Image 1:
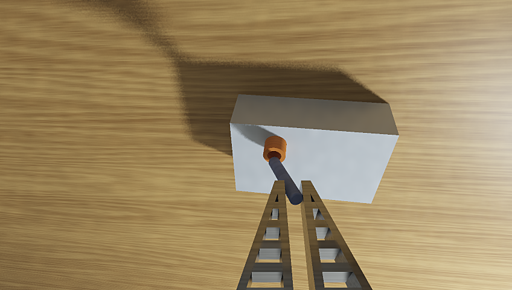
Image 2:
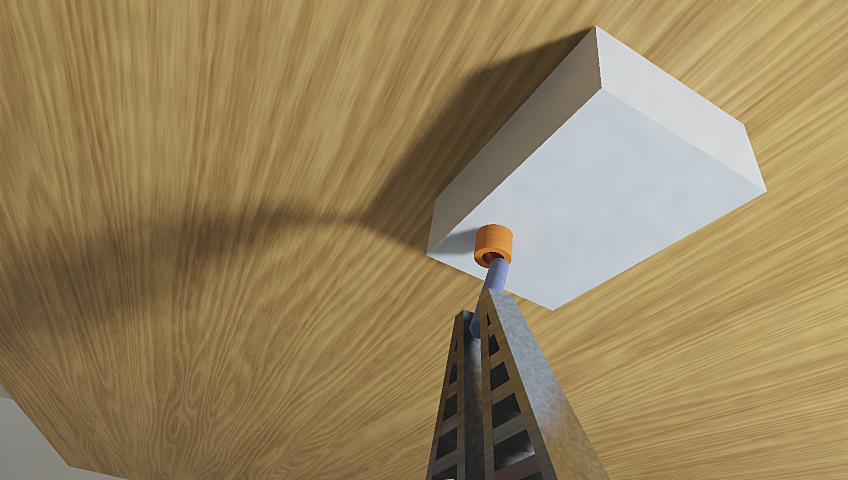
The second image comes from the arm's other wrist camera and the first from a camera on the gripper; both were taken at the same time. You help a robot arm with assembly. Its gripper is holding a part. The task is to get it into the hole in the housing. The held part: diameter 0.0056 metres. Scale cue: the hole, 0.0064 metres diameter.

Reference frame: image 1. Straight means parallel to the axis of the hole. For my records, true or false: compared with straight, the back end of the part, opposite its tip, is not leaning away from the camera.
True
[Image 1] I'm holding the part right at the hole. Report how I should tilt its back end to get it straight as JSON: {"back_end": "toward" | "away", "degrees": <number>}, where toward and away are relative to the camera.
{"back_end": "away", "degrees": 22}
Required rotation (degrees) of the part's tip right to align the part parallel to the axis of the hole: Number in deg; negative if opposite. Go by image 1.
18
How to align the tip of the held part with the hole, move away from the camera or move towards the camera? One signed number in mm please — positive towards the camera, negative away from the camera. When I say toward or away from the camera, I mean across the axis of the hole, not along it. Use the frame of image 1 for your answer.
2.7
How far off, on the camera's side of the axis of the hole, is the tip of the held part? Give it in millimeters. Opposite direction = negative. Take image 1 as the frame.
-2.7
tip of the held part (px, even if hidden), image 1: [273, 161]
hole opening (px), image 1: [274, 156]
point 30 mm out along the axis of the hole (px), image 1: [268, 206]
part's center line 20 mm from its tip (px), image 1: [285, 181]
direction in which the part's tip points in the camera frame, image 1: [-0.21, -0.39, 0.90]
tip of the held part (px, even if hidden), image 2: [499, 265]
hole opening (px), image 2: [492, 258]
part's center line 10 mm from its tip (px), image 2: [495, 281]
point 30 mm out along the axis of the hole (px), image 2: [484, 351]
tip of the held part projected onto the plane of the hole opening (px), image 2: [500, 262]
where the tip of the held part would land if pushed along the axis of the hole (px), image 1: [274, 159]
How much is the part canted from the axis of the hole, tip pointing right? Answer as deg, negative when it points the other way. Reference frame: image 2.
6
